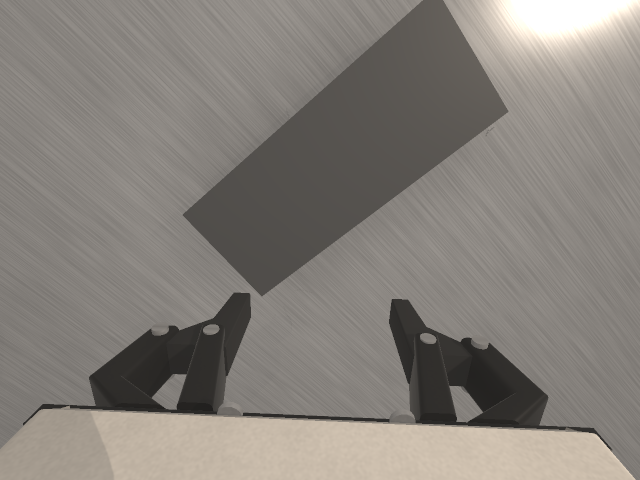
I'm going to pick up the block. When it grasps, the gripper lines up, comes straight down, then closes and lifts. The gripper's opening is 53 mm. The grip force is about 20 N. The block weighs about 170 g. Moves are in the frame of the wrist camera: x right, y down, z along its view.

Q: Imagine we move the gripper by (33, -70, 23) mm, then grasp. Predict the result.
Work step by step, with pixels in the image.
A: Open fingertips: (334, 139) and (452, 144)
Their height above the table: 9 mm
Way in: a finger hits the block at (475, 132).
Answer: A finger hits the block on the way in.
